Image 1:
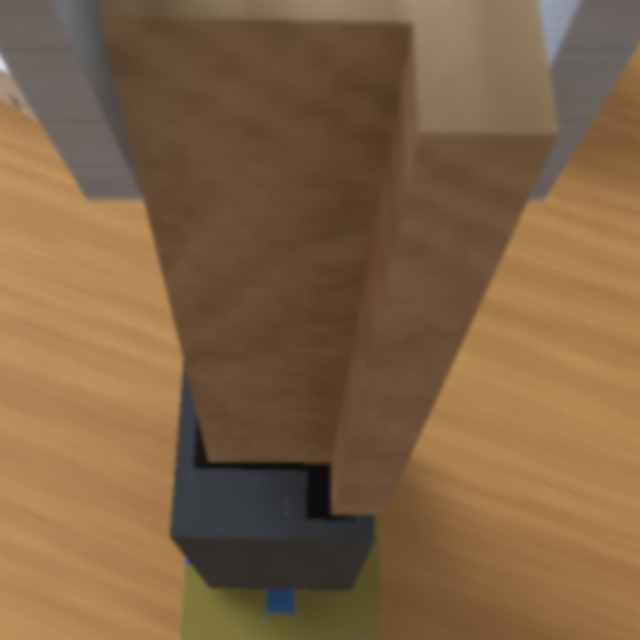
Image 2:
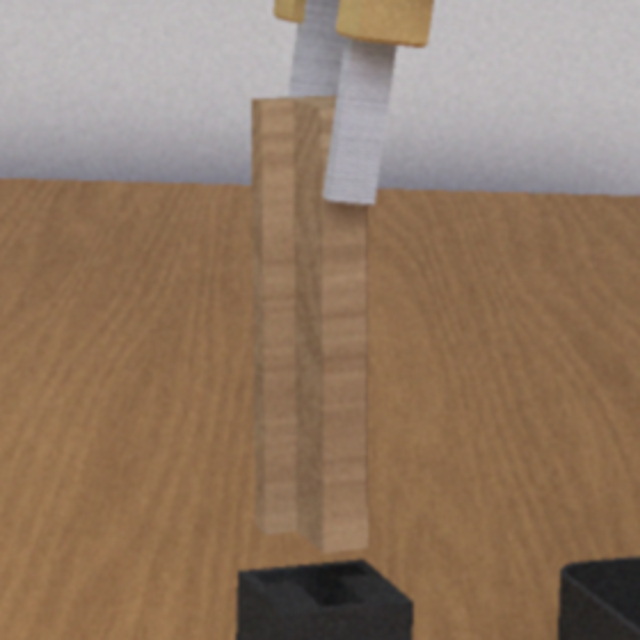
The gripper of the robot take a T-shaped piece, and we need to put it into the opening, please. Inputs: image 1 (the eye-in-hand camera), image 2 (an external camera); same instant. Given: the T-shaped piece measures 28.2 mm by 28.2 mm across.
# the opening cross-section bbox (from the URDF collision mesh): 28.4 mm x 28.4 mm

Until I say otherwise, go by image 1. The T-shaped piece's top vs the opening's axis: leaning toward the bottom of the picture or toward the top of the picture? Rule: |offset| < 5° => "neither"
neither

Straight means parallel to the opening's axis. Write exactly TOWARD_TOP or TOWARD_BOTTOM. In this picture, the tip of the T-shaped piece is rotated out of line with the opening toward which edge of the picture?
TOWARD_BOTTOM

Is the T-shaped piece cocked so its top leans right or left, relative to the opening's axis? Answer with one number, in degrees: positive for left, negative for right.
-1.1

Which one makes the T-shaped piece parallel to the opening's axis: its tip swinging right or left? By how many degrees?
right, 1.1°

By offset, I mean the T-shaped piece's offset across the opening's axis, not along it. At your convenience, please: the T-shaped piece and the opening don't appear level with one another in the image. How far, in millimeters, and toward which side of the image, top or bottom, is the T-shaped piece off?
Toward the bottom, 1 mm

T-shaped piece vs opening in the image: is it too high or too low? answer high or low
low

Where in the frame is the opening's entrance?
[275, 436]

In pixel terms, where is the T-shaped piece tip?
[295, 427]

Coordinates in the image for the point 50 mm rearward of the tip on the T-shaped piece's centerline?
[302, 309]

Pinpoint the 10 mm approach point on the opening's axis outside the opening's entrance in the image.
[274, 422]

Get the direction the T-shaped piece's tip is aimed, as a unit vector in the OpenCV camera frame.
[-0.03, 0.47, 0.88]

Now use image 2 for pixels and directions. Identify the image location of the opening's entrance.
[324, 586]

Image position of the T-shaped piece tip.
[325, 534]

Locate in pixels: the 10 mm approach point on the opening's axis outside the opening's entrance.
[325, 547]

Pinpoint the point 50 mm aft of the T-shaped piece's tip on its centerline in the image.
[324, 341]

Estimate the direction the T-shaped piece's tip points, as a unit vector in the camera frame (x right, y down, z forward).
[0.00, 0.99, 0.11]

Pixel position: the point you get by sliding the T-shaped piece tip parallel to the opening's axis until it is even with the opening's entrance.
[324, 581]

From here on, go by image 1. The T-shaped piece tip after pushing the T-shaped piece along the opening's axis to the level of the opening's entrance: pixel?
[296, 444]
